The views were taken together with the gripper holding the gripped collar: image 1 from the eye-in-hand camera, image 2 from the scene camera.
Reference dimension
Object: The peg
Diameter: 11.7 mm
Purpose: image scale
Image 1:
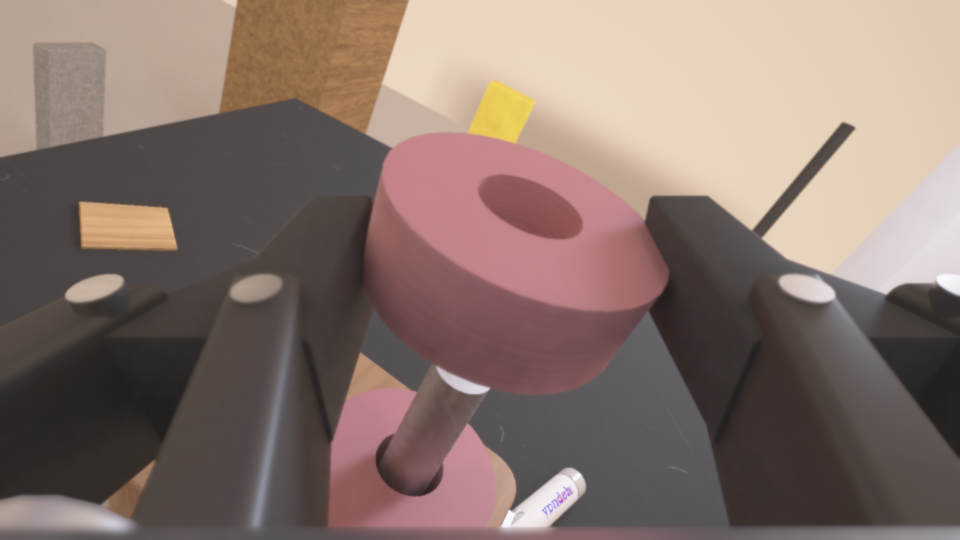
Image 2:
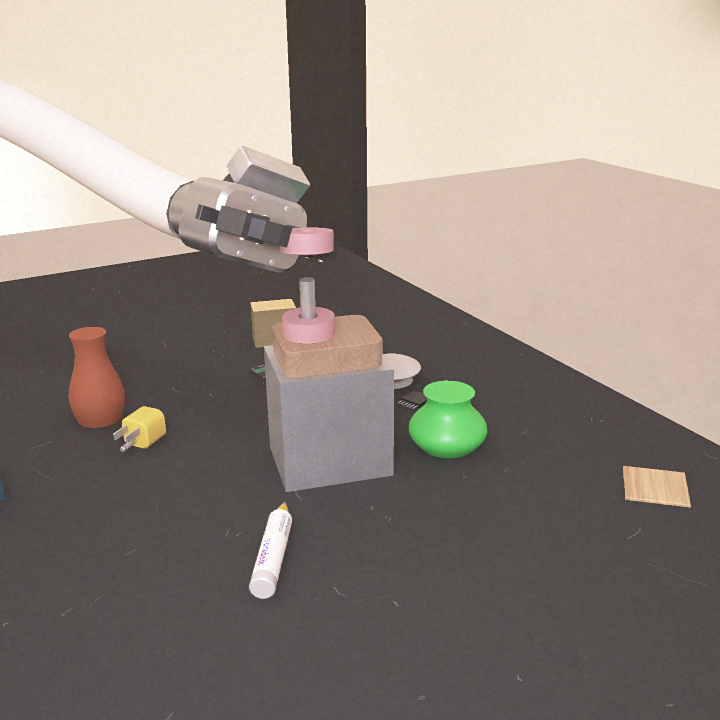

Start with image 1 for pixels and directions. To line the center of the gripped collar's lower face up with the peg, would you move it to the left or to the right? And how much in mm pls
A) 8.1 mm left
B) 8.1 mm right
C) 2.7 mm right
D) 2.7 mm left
C
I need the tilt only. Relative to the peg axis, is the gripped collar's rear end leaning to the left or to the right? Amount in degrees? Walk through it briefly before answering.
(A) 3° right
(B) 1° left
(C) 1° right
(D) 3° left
Lower end at (493, 286)
10 mm back along its center line: (517, 234)
If it were straight, that would be at (523, 233)
The difference has a component of 4.2 px to the left
At about 6.94 px/mm, that's 4.2 / 6.94 = 0.6 mm
Its rear end leans asin(0.6 / 10) = 3° that way, so its lower end points to the right
Final answer: D
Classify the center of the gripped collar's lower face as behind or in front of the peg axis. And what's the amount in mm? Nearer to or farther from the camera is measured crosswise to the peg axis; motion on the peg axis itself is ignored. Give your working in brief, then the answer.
Image 1: lower end at (493, 286), peg at (464, 369)
Image 2: lower end at (306, 250), peg at (306, 279)
Let g be the gap along the axis, d the offset away from image 1's camera, and s the offset to the right in image 1
s ≈ -2.7 mm
In image 1 it looks 13.2 mm out along the axis: 0.78 g + 0.63 d + 0.01 s = 13.2
In image 2 it looks 22.0 mm out along the axis: 0.95 g - 0.3 d - 0.11 s = 22.0
Solving: g = 21.2 mm, d = -5.2 mm
Final answer: in front, 5.2 mm
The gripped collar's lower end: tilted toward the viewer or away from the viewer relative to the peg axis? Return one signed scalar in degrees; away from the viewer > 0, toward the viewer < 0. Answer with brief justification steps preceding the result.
If it were straight, the gripped collar would be seen about 61° from end-on
It's seen about 54° from end-on
Its rear end leans 61 - 54 = 7° toward the viewer, so its lower end points away from the viewer
Final answer: +7
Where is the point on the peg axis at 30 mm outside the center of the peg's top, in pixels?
(541, 237)
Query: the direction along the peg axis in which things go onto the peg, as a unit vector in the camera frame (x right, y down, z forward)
[-0.41, 0.78, 0.48]
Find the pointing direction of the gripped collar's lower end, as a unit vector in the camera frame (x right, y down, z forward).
[-0.31, 0.75, 0.59]
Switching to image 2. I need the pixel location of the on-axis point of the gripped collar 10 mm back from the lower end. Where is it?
(306, 237)
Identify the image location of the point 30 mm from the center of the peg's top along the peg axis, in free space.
(305, 241)
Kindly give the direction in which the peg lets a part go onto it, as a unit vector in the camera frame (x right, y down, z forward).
[0.01, 0.91, 0.41]
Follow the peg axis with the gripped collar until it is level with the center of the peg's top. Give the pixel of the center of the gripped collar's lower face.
(307, 277)
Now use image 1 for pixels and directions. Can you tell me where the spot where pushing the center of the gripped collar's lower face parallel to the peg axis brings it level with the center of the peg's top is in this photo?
(442, 378)
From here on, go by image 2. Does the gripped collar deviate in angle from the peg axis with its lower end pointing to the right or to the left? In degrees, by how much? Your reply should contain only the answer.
left, 1°
